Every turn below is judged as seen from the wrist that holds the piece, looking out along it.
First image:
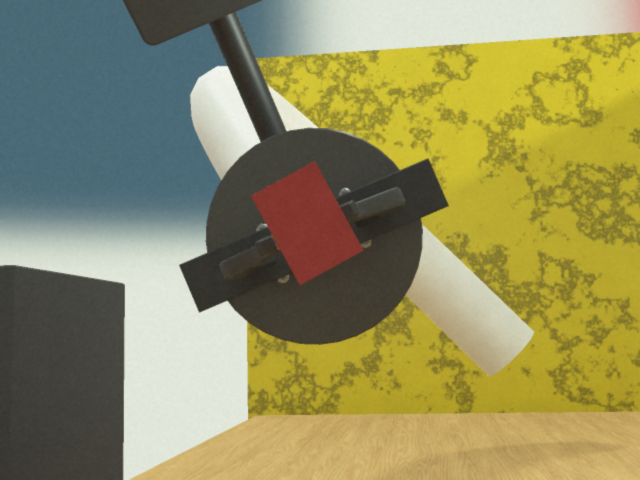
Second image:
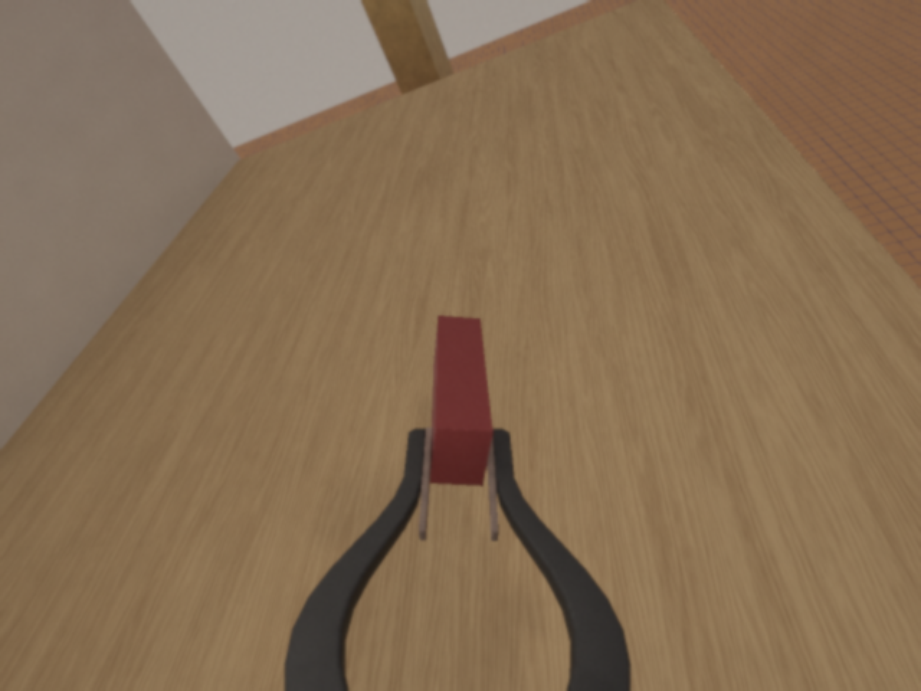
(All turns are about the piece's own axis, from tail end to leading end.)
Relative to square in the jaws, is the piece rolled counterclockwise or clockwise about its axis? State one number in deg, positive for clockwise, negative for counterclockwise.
5
